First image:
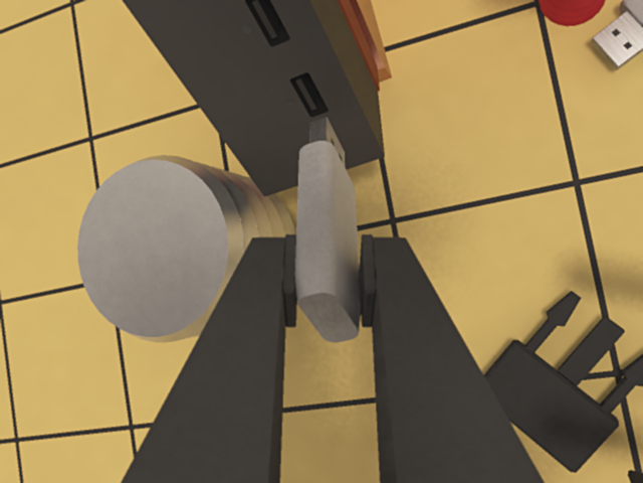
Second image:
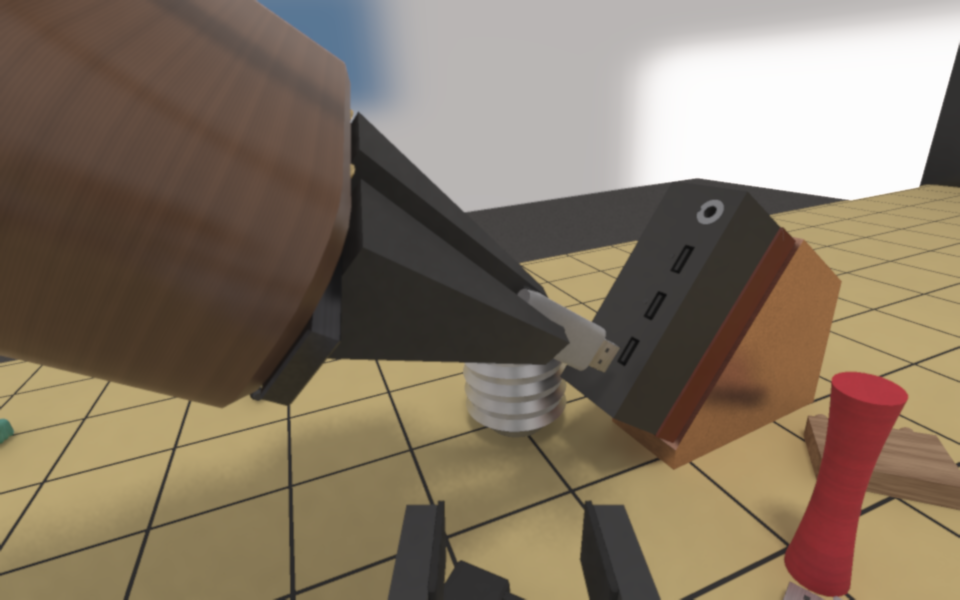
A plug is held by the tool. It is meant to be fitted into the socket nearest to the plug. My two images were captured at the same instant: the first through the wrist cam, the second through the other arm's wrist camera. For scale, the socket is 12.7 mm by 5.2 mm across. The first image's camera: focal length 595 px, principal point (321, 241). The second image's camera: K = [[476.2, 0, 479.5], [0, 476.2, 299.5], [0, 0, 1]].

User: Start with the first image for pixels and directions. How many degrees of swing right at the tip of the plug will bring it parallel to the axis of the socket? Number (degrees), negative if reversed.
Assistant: 0
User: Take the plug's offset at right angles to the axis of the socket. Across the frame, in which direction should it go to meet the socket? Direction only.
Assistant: left
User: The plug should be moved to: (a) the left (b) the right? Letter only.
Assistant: a
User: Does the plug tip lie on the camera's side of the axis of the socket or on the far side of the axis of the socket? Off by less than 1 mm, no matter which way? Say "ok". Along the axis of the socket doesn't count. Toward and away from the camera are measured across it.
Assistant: far side
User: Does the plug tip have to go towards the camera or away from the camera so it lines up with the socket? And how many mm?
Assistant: towards, 4.6 mm
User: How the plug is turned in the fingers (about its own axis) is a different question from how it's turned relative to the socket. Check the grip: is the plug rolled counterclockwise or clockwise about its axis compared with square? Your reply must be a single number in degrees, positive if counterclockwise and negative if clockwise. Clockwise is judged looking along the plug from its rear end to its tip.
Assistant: 22
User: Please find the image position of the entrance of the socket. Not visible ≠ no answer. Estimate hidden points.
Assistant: (309, 95)
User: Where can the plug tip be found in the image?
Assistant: (327, 137)
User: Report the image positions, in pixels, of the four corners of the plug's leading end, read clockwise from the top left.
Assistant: (309, 121), (326, 116), (344, 152), (328, 157)
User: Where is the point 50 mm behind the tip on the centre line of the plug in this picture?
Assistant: (329, 306)
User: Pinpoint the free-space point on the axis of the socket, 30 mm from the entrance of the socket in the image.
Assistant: (307, 177)
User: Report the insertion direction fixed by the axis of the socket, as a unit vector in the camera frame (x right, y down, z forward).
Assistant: [0.00, -0.75, 0.66]
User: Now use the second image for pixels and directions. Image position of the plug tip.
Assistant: (608, 357)
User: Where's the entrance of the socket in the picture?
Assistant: (628, 351)
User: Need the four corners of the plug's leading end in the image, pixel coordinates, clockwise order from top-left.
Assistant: (613, 343), (620, 347), (604, 373), (597, 367)
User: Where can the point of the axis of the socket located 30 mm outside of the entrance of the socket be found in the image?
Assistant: (582, 326)
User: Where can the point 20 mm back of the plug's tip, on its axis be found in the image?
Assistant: (576, 341)
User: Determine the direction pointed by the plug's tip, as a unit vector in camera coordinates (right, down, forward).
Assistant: [0.76, 0.37, 0.53]
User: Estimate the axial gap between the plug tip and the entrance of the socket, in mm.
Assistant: 10.7 mm
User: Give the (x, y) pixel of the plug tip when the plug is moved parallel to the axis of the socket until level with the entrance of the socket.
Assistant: (624, 365)
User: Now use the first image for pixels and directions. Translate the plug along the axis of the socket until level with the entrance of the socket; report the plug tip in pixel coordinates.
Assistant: (327, 110)
